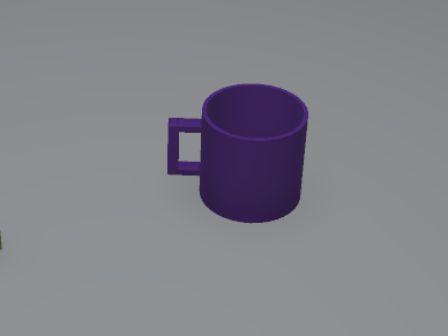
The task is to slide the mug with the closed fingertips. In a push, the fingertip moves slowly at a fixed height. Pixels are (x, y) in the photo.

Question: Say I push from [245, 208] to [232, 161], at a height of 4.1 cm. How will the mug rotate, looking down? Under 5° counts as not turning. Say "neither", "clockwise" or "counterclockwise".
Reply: clockwise
